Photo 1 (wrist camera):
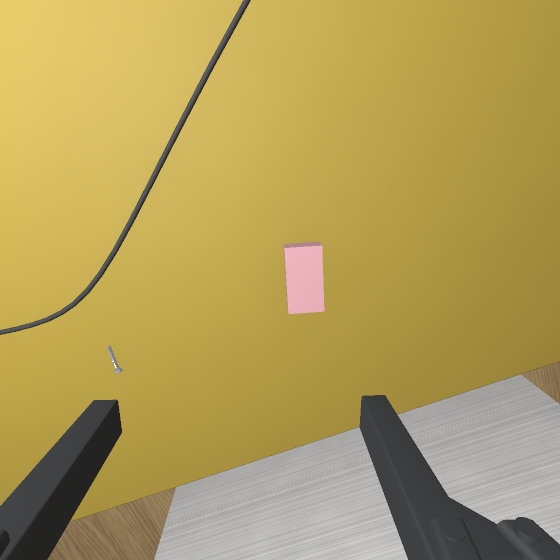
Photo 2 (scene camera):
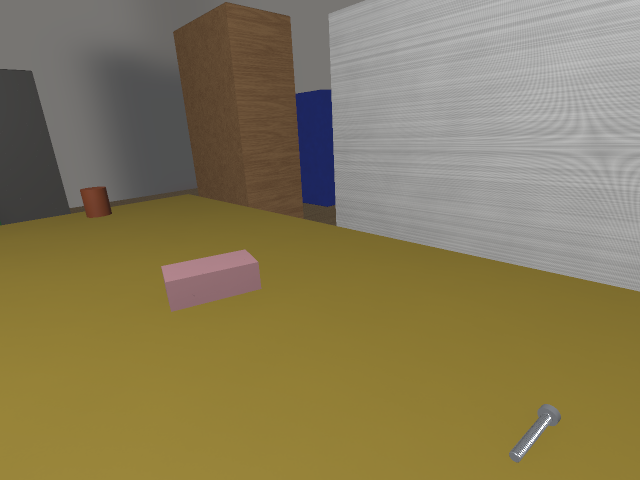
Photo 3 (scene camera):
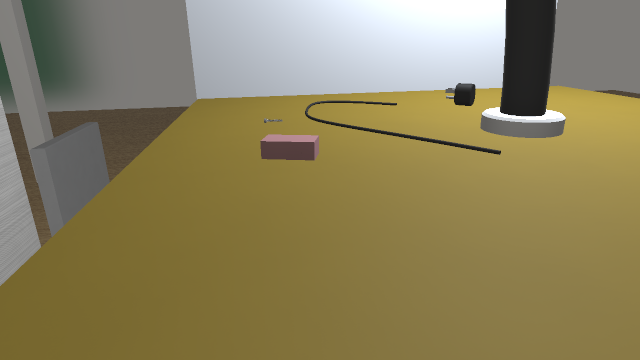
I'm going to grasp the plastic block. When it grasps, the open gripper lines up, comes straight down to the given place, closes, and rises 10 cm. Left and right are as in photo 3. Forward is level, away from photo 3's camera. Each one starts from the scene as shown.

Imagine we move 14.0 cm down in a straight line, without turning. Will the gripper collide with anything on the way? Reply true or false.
false

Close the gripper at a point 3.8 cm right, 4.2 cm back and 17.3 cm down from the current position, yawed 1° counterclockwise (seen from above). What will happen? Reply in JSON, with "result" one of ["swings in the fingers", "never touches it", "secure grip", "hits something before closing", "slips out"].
{"result": "never touches it"}

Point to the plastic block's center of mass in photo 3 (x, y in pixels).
(290, 147)

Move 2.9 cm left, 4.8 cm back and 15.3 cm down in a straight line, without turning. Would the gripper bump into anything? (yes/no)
no

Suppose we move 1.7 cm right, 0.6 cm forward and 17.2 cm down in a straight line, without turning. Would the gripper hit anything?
Yes

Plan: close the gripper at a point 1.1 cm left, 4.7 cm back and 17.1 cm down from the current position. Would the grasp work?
Yes

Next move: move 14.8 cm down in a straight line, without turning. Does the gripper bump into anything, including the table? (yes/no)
no

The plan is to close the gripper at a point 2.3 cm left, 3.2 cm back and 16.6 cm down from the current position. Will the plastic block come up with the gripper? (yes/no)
yes

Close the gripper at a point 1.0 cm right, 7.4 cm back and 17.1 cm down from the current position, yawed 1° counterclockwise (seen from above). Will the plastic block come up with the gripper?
No.

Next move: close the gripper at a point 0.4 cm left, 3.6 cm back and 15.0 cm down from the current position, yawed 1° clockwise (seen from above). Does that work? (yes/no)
no

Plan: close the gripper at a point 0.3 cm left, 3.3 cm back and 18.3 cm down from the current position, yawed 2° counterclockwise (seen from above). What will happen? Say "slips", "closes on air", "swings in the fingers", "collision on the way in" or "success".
collision on the way in
